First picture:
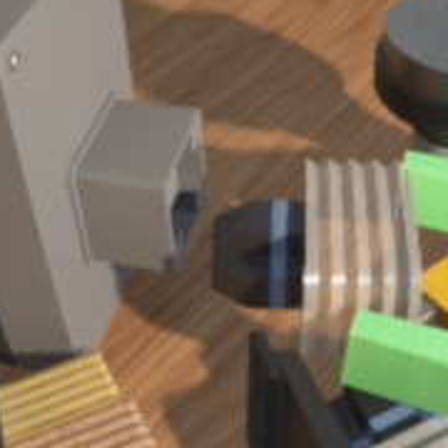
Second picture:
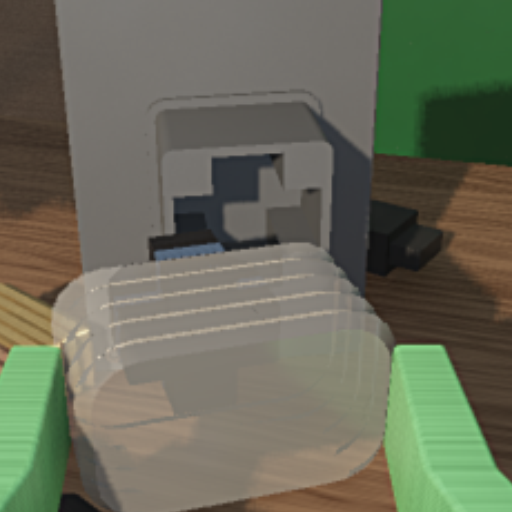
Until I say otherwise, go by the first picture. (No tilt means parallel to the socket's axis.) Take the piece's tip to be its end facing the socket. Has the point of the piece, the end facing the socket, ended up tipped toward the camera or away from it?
Toward the camera
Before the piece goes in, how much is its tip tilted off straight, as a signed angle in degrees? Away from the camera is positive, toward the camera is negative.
-7°
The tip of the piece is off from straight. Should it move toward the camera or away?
away
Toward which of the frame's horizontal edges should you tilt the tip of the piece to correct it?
Toward the top edge
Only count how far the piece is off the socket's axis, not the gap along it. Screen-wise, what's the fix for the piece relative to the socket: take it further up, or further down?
Take it further up on the screen.
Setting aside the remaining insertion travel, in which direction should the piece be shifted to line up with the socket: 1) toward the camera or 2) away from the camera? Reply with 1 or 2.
2
